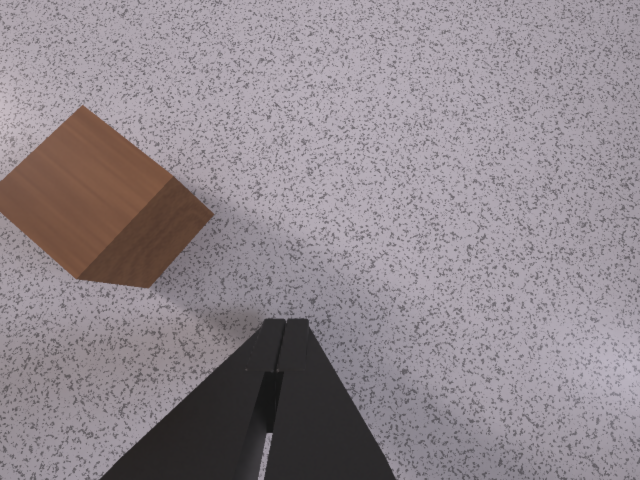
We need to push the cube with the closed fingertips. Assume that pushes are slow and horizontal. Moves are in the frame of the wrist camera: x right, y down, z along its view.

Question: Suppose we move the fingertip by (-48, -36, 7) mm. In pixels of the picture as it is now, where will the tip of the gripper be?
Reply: (155, 235)

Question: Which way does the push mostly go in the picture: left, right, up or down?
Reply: left

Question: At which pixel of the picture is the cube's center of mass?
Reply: (119, 207)

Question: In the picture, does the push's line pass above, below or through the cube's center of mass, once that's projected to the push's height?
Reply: Through it

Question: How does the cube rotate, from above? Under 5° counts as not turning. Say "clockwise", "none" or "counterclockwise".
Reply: none
